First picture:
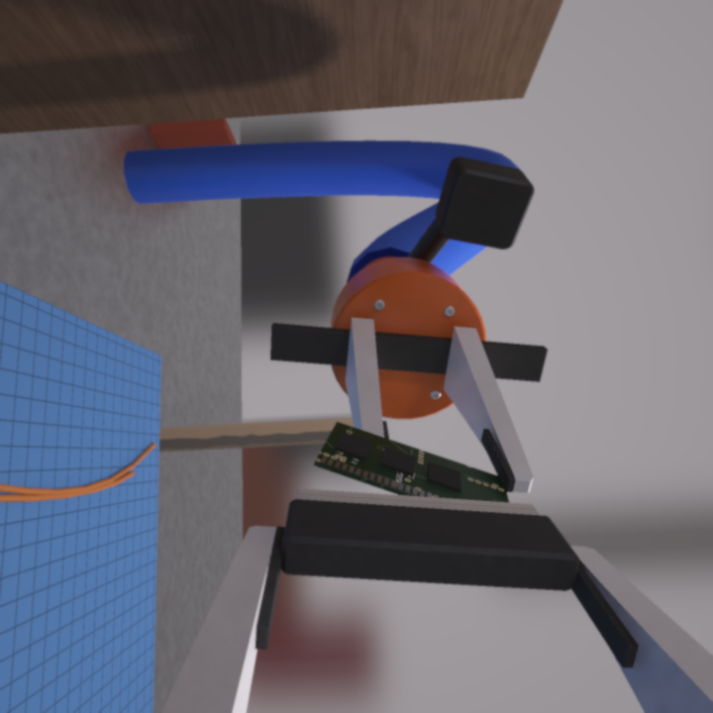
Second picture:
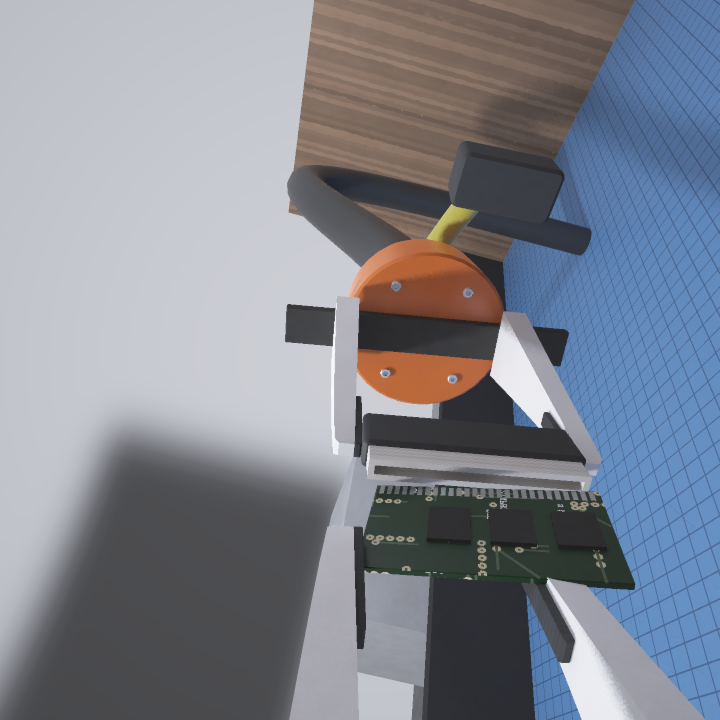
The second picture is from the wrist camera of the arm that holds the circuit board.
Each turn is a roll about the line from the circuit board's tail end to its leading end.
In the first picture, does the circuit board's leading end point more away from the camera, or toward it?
toward
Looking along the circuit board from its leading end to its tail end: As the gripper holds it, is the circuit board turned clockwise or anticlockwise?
clockwise
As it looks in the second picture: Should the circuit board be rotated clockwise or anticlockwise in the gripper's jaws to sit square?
clockwise
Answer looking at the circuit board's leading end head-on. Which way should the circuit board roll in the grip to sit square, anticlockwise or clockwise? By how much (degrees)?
11° anticlockwise
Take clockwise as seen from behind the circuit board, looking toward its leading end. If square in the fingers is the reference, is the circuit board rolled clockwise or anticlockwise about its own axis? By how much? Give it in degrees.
11° anticlockwise
